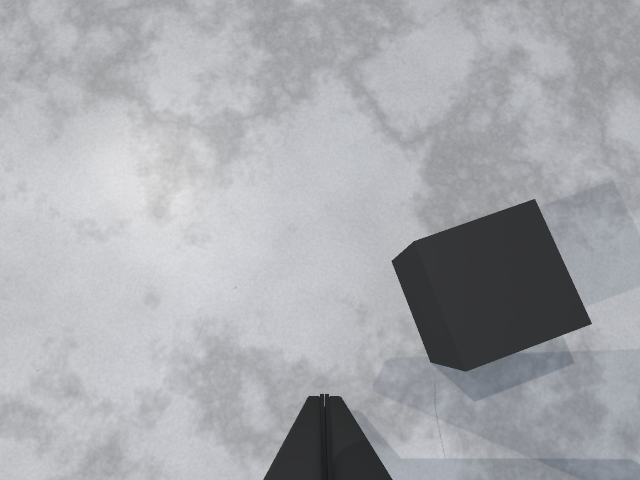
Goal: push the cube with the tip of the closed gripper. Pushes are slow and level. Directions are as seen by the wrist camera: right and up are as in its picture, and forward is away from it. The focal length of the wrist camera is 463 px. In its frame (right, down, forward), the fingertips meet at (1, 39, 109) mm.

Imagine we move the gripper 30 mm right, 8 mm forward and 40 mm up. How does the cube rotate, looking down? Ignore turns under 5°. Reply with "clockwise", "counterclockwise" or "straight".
clockwise
